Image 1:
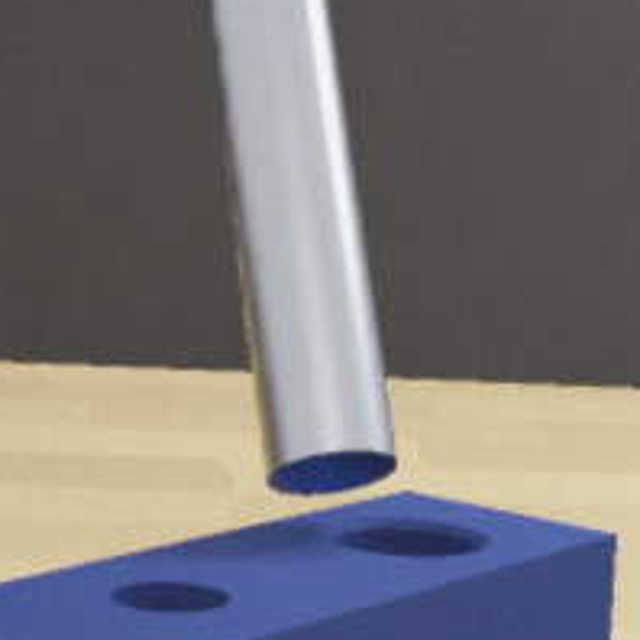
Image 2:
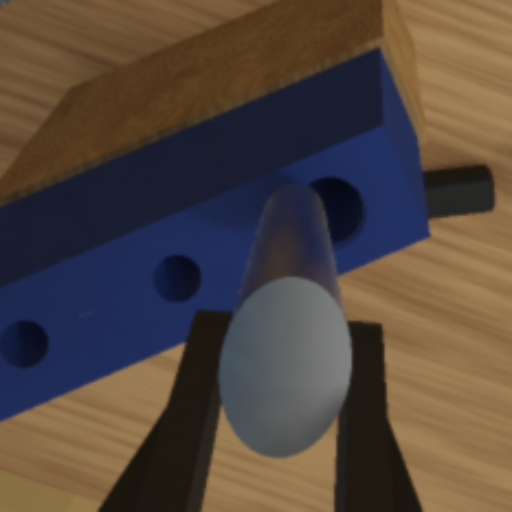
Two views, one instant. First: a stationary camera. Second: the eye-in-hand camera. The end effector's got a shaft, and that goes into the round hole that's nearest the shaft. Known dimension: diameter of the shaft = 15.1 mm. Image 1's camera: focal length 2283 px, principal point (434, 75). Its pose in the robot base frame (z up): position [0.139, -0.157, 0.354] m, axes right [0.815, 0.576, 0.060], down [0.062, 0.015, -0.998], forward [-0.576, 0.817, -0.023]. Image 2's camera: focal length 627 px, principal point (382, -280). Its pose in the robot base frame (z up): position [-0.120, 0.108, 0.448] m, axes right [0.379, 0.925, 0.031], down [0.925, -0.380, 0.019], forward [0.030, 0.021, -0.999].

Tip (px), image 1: (332, 473)
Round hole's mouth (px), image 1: (406, 536)
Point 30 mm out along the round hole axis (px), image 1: (421, 270)
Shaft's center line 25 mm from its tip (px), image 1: (304, 269)
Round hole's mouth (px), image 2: (328, 213)
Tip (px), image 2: (293, 222)
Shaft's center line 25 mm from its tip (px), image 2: (291, 245)
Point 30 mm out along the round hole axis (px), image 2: (320, 336)
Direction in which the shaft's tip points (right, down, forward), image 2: [-0.11, 0.50, 0.86]
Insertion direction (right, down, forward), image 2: [-0.03, -0.02, 1.00]
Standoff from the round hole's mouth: 7 mm
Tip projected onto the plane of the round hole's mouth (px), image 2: (296, 199)
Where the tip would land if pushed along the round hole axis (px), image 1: (328, 534)

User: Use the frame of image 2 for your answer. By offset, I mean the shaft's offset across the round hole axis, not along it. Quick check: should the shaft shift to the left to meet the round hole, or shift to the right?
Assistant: It should shift to the right.

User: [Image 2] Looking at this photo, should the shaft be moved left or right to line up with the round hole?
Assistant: It should be moved right.

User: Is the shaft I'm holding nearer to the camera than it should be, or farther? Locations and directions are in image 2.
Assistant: It's nearer than it should be.

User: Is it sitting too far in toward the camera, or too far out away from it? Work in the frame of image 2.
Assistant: Too far in toward the camera

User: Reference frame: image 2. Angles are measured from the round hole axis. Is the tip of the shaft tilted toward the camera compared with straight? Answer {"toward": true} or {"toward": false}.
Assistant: {"toward": false}

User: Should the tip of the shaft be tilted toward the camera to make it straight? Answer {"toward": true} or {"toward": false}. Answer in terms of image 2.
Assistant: {"toward": true}

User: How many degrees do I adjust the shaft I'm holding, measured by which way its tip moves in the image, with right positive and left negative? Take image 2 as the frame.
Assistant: 2°

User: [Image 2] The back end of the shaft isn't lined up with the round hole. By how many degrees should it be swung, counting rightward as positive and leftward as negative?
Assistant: -2°

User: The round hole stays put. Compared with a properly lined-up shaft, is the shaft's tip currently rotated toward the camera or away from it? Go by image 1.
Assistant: The tip is rotated 30° toward the camera.

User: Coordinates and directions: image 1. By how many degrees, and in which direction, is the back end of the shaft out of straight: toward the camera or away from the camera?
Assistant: 30°, away from the camera

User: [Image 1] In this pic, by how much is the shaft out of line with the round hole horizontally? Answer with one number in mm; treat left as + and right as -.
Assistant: +9 mm

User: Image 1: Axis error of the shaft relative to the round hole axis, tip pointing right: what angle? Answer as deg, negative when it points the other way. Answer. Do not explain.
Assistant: 11

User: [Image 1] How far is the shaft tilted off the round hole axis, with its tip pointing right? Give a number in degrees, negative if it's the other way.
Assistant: 11
